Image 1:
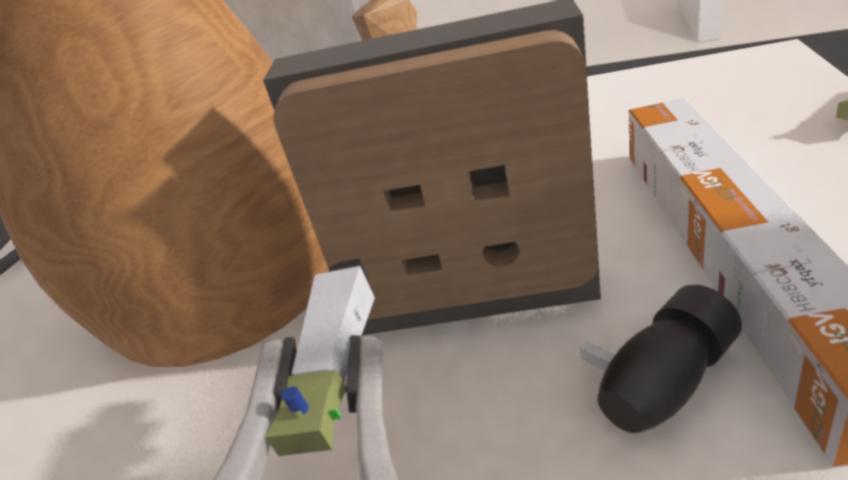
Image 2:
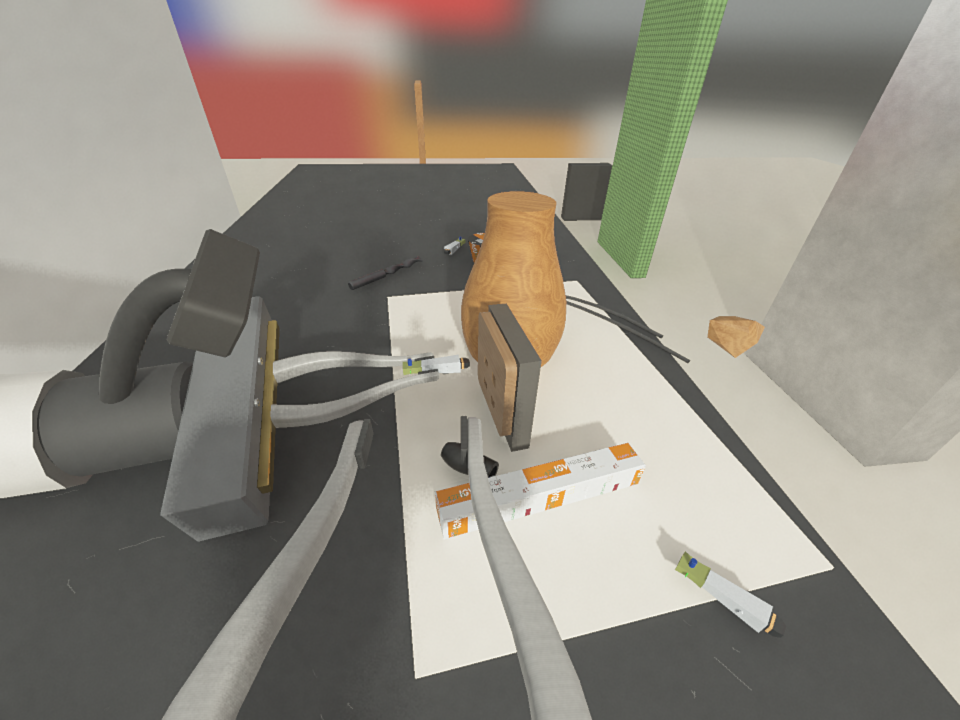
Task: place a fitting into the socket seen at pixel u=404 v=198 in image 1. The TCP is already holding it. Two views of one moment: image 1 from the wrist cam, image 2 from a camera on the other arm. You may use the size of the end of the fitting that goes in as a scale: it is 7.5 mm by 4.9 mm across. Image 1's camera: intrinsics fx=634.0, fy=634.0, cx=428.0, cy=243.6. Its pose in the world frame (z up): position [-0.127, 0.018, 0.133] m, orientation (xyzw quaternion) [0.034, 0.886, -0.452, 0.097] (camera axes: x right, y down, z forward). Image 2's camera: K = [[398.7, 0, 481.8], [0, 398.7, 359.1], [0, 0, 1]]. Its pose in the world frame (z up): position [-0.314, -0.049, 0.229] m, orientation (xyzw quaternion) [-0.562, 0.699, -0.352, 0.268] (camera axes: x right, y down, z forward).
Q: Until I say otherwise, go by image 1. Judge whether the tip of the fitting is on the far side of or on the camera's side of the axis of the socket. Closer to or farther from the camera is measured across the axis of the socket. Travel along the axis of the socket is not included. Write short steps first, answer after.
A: Image 1: leading end at (351, 265), socket at (404, 198)
Image 2: leading end at (469, 362), socket at (486, 362)
Let g be the gap along the axis, d the offset away from image 1's camera, and s the offset to the right in image 1
s ≈ -10.2 mm
In image 1 it looks 15.8 mm out along the axis: 0.53 g + 0.85 d + 0.06 s = 15.8
In image 2 it looks 12.0 mm out along the axis: 0.98 g + 0.19 d - 0.11 s = 12.0
Solving: g = 8.4 mm, d = 14.1 mm
So: far side
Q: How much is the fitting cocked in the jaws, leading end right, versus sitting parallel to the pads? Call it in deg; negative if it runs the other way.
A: 7
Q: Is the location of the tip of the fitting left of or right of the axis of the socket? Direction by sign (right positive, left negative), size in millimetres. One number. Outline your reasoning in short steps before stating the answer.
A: Leading end at (351, 265), socket at (404, 198)
Gap along the axis ≈ 8.4 mm
Pushed straight in, it lands at (354, 243)
Its miss has a component of 44.2 px left
Scale that way ≈ 4.33 px/mm
Offset = 44.2 / 4.33 = 10.2 mm
So: -10.2
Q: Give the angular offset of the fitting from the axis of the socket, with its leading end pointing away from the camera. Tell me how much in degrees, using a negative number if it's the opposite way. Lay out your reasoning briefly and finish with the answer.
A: Leading end at (351, 265)
30 mm back along its center line: (322, 364)
If it were straight, that would be at (335, 362)
The difference has a component of 3.3 px away from the camera
At about 3.69 px/mm, that's 3.3 / 3.69 = 0.9 mm
Its back end leans asin(0.9 / 30) = 2° that way, so its leading end points towards the camera
So: -2
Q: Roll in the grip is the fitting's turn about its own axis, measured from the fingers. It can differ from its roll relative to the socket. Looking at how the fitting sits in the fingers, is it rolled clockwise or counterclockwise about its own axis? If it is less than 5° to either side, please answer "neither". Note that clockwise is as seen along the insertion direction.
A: counterclockwise
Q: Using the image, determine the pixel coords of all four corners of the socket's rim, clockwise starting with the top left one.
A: (382, 191), (420, 184), (425, 206), (389, 212)
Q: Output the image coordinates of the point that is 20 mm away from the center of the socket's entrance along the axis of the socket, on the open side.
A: (401, 251)
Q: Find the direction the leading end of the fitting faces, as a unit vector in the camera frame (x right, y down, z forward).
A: [0.09, -0.60, 0.80]
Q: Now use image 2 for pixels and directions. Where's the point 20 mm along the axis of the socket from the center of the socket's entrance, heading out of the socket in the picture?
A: (457, 366)
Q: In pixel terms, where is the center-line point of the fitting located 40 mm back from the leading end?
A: (414, 367)
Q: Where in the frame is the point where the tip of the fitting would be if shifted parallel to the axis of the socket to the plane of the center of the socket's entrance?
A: (480, 361)
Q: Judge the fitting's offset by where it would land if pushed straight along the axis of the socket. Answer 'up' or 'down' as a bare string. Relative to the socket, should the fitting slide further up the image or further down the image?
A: down
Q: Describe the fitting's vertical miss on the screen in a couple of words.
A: Too far up
